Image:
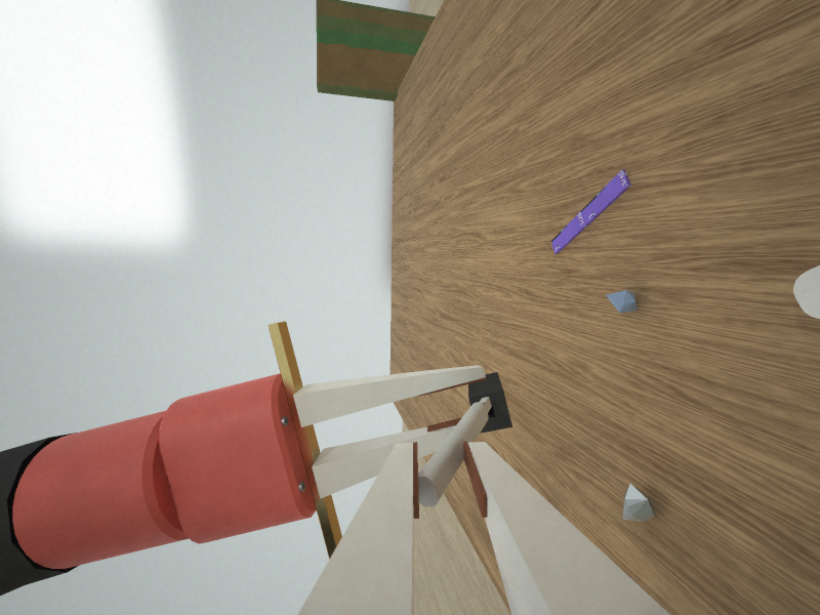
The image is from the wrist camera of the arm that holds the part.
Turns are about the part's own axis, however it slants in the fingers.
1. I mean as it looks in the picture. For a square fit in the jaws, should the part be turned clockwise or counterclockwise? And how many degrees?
clockwise, 16 degrees
